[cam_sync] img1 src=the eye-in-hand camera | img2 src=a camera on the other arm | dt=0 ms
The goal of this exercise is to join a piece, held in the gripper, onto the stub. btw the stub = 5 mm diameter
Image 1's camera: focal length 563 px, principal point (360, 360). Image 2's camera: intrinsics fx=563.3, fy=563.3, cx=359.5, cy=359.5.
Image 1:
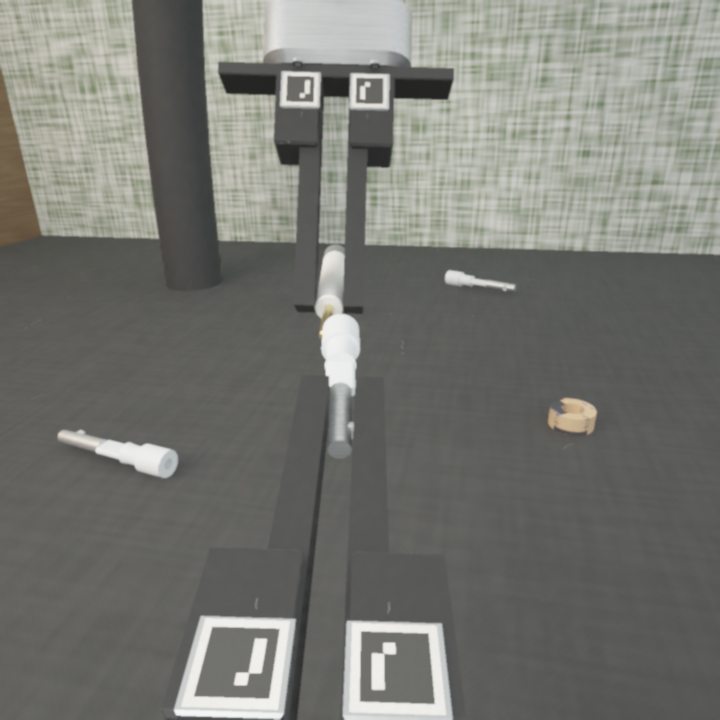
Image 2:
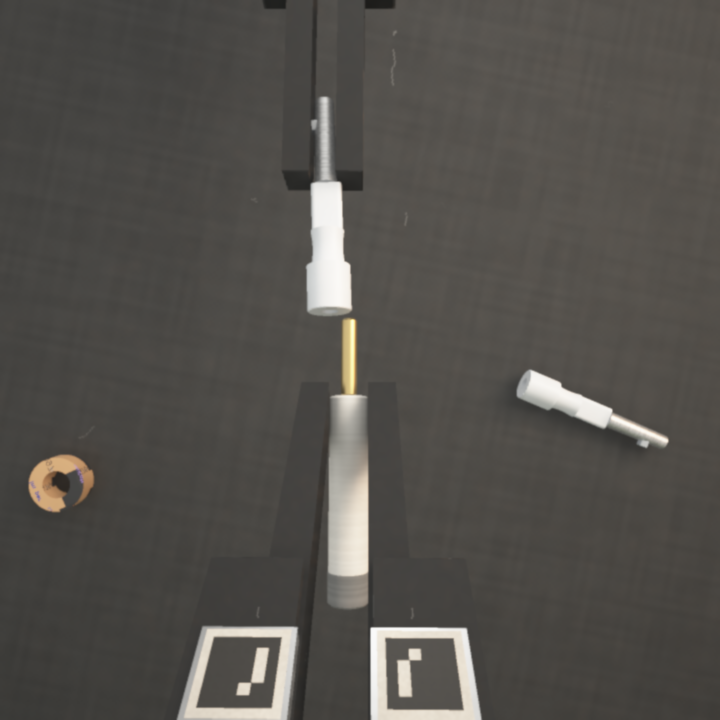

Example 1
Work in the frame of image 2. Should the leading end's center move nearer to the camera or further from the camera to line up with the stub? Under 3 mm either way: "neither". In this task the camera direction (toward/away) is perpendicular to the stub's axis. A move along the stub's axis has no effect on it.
further
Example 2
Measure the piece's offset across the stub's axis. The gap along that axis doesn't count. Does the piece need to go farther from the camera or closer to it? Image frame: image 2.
Farther from the camera, by 3.8 mm.
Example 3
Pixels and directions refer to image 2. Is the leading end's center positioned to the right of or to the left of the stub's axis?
left
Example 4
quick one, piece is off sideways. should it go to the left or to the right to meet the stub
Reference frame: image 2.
to the right
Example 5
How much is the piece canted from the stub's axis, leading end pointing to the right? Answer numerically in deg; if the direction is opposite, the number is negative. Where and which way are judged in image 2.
2
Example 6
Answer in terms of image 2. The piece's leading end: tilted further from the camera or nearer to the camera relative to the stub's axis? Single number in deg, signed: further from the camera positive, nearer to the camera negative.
0
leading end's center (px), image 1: (340, 330)
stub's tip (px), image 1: (325, 336)
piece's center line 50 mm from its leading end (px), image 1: (340, 405)
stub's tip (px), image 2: (349, 319)
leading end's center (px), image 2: (329, 311)
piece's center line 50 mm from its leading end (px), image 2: (325, 162)
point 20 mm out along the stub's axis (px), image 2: (349, 259)
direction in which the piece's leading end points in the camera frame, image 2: [0.03, 0.99, -0.12]
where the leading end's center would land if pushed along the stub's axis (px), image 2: (329, 316)
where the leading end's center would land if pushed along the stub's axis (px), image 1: (341, 328)
